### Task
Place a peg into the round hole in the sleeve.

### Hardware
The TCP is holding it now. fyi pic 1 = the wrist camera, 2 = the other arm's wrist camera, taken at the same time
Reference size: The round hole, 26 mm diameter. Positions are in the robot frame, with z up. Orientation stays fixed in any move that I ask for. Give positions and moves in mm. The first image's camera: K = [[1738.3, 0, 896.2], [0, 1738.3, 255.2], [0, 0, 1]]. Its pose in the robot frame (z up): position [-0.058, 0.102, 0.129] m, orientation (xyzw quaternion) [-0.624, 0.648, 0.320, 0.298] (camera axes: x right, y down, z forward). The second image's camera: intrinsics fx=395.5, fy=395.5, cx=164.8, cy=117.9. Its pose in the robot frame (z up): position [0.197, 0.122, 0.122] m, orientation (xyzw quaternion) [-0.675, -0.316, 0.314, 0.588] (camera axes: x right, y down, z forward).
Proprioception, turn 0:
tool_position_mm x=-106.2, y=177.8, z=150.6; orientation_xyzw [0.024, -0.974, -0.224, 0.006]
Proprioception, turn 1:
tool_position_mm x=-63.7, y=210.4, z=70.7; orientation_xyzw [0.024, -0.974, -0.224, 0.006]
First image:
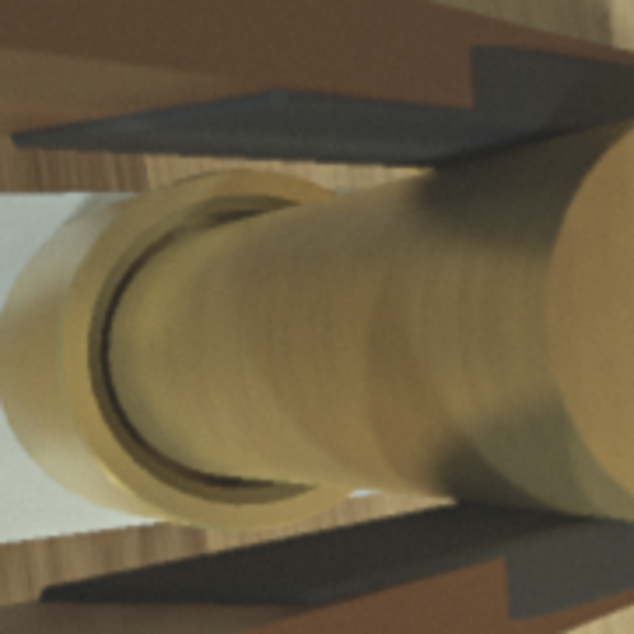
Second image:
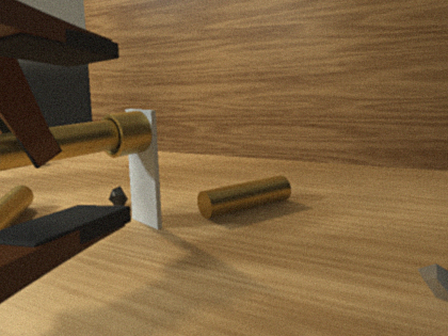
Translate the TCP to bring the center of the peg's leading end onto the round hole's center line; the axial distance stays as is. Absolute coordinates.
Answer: x=-63.7, y=210.4, z=69.6
